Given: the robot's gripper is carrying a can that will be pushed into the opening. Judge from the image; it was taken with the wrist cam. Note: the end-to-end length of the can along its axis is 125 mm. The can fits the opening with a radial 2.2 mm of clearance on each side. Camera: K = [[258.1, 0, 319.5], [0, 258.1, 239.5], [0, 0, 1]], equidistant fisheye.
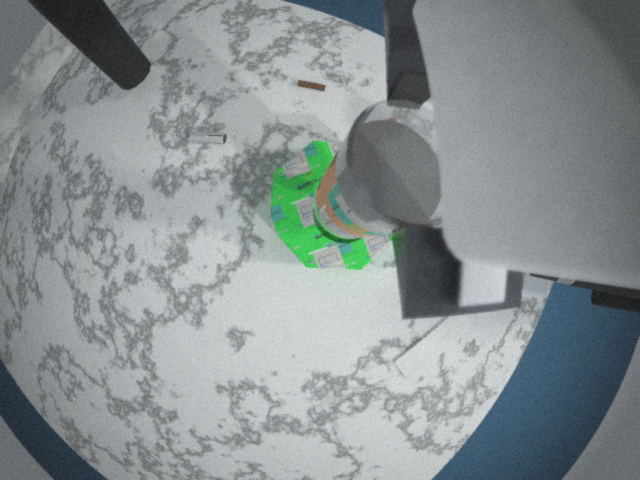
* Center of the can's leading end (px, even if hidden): (347, 204)
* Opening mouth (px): (344, 211)
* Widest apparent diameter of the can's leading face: 65 px
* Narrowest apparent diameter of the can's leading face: 61 px
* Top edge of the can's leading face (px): (347, 172)
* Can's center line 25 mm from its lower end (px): (355, 198)
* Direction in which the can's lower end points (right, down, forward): [-0.14, 0.03, 0.99]
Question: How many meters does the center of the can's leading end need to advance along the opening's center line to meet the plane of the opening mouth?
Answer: Unclear when looking along the axis: probably 0.0340 to 0.0610 m. A look from the side would settle it.
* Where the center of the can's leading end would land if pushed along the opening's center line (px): (342, 210)
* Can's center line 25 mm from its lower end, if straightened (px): (352, 198)
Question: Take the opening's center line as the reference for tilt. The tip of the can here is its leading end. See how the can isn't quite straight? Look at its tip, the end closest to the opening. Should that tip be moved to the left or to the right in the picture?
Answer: Right
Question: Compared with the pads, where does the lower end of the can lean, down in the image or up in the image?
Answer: Down
